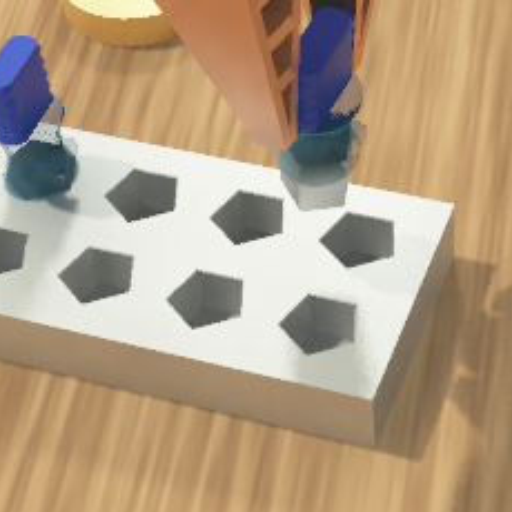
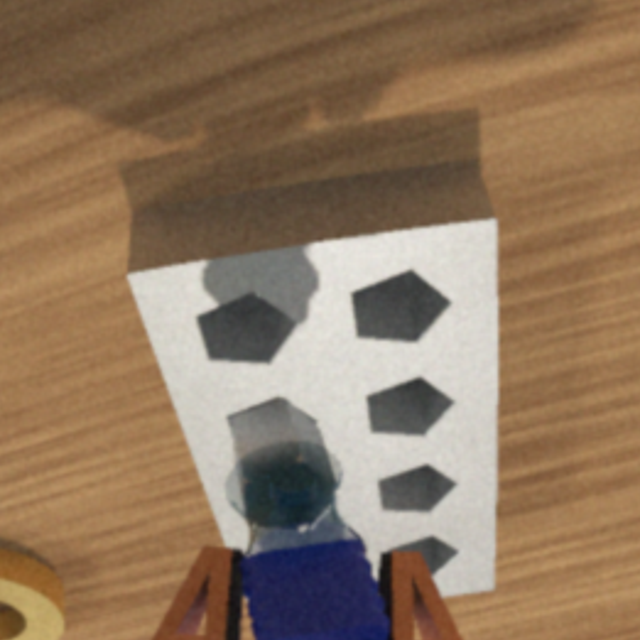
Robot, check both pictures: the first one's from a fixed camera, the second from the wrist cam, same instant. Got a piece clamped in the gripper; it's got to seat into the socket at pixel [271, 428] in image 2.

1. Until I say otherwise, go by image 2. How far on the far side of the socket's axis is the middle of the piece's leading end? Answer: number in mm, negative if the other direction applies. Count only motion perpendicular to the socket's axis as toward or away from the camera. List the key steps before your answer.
Image 2: leading end at [271, 432], socket at [271, 428]
Image 1: leading end at [317, 185], socket at [250, 216]
Let g be the gap along the axis, d the offset away from image 2's camera, and s the offset to the right in image 2
s ≈ 0.0 mm
In image 2 it looks 0.5 mm out along the axis: 0.77 g + 0.64 d = 0.5
In image 1 it looks 12.3 mm across the axis (right is positive): -0.83 d - 0.55 s = 12.3
Solving: g = 13.0 mm, d = -14.8 mm
Answer: -14.8
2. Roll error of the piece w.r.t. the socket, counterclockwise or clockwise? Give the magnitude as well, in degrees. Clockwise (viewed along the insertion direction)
8 degrees clockwise
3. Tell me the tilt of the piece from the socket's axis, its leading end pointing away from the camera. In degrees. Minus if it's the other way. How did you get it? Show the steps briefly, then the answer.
Leading end at [271, 432]
30 mm back along its center line: [314, 606]
If it were straight, that would be at [284, 630]
The difference has a component of 18.0 px closer to the camera
At about 4.26 px/mm, that's 18.0 / 4.26 = 4.2 mm
Its rear end leans asin(4.2 / 30) = 8° that way, so its leading end points farther from the camera
Answer: 8
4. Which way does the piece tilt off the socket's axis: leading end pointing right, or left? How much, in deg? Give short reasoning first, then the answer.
Leading end at [271, 432]
30 mm back along its center line: [314, 606]
If it were straight, that would be at [284, 630]
The difference has a component of 31.4 px right
At about 8.69 px/mm, that's 31.4 / 8.69 = 3.6 mm
Its rear end leans asin(3.6 / 30) = 7° that way, so its leading end points left
Answer: 7 degrees left
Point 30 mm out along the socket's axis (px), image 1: [231, 85]
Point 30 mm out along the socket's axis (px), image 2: [282, 600]
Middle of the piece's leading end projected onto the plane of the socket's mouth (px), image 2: [266, 362]
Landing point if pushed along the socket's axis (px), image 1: [322, 239]
